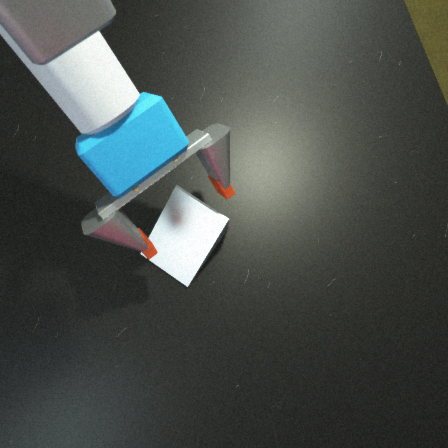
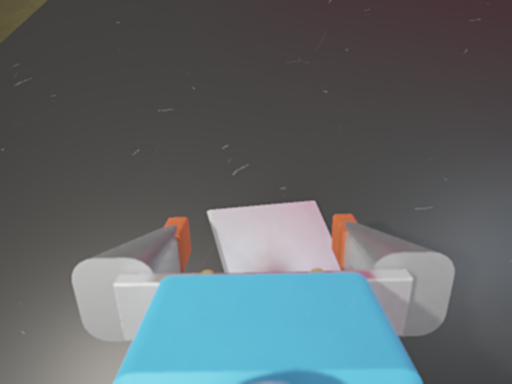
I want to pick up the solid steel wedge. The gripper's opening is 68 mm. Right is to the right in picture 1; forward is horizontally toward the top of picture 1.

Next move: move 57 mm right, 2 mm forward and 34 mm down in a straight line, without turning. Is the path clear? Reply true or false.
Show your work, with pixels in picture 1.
Path of the gripper's tip: [189, 221] to [256, 227]
Height above the table: 49 mm to 15 mm
After 43 mm, a finger hits the solid steel wedge at [198, 245].
Answer: false
